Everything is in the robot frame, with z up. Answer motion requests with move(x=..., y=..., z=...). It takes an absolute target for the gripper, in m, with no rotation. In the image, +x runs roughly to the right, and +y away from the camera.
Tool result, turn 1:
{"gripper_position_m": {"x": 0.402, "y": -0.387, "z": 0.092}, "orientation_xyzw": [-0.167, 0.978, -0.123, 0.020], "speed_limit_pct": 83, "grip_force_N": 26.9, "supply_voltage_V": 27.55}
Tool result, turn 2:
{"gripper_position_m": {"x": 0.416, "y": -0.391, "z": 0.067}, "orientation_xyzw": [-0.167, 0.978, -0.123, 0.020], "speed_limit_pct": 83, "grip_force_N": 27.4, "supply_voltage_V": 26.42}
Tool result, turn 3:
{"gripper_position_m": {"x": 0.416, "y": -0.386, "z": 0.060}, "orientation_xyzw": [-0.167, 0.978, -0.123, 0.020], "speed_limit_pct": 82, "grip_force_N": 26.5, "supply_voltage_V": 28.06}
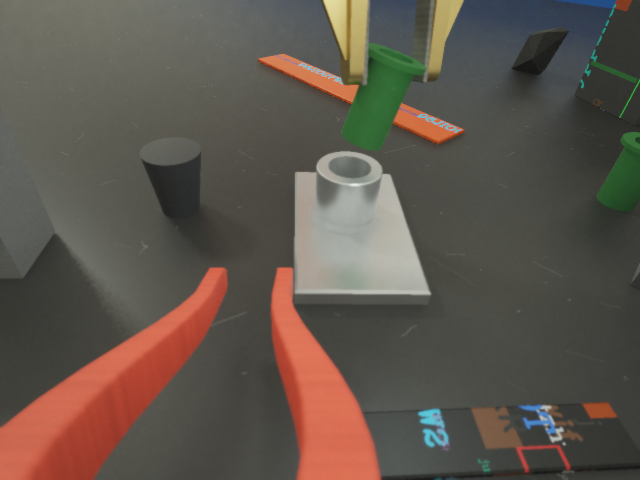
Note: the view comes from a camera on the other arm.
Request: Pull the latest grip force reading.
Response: 26.5 N

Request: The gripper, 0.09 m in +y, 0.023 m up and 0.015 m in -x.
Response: move(x=0.401, y=-0.296, z=0.083)

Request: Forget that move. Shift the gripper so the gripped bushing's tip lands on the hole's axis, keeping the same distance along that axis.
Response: move(x=0.413, y=-0.389, z=0.060)
